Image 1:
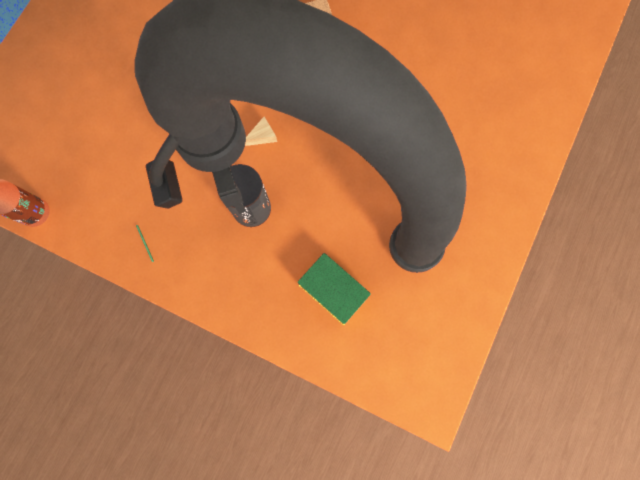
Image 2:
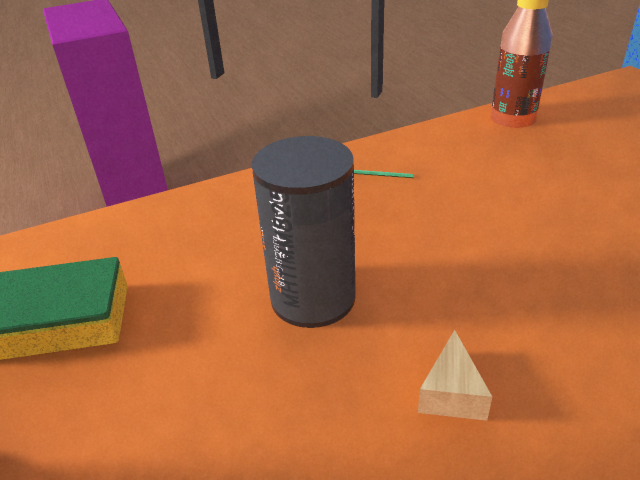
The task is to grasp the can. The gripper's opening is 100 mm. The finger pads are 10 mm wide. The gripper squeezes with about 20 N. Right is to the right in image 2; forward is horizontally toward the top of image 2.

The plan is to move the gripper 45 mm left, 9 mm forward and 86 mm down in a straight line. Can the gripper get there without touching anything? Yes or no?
No
